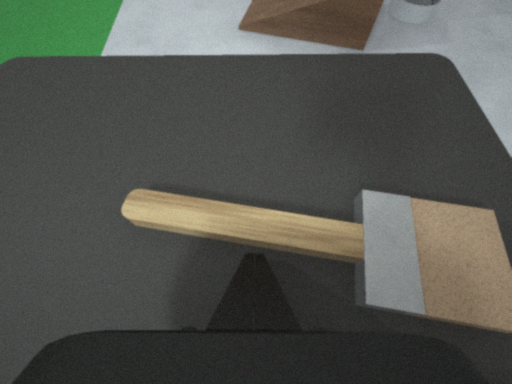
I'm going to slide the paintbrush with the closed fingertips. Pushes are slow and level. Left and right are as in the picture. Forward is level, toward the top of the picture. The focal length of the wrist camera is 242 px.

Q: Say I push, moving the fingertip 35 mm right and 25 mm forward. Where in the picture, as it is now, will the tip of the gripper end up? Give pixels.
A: [316, 211]

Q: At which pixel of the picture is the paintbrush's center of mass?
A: [354, 243]

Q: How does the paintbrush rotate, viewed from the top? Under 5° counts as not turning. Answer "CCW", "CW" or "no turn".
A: CW

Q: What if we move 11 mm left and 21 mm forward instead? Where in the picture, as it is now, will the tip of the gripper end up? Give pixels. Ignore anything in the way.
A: [234, 218]

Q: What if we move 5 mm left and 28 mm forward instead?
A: [245, 206]
